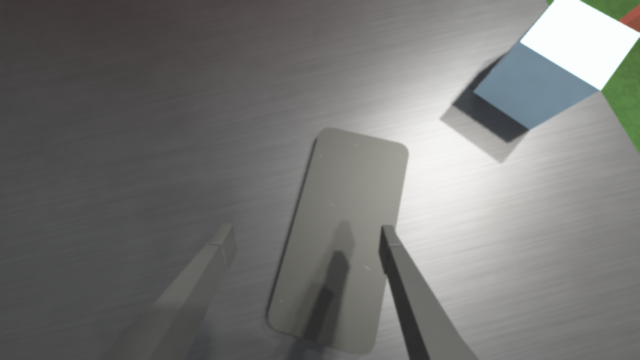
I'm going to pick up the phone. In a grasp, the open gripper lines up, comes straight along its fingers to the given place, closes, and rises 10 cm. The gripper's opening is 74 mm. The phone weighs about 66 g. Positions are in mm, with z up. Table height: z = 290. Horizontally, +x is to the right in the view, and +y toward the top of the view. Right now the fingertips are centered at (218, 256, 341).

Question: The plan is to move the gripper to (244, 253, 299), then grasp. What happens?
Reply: A finger hits the phone on the way in.
